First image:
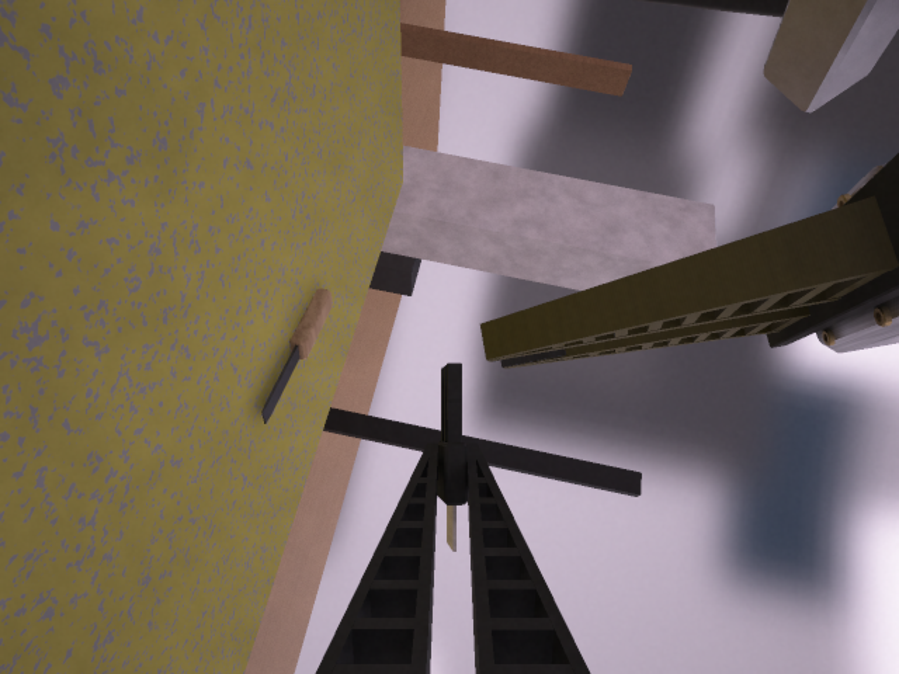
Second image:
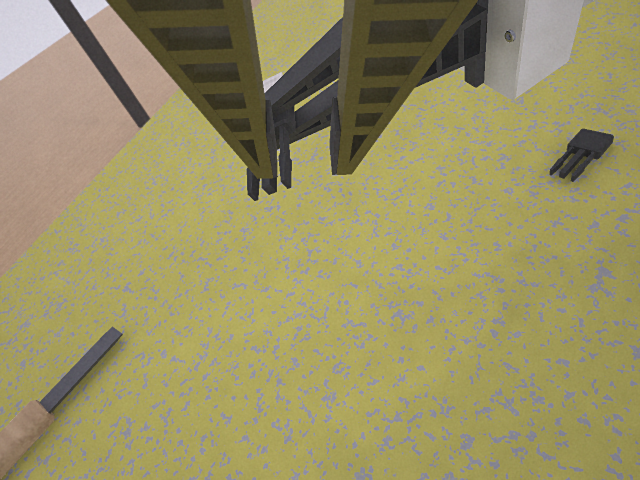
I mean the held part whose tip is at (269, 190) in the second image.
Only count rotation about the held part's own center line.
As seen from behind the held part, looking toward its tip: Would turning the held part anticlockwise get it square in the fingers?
Yes
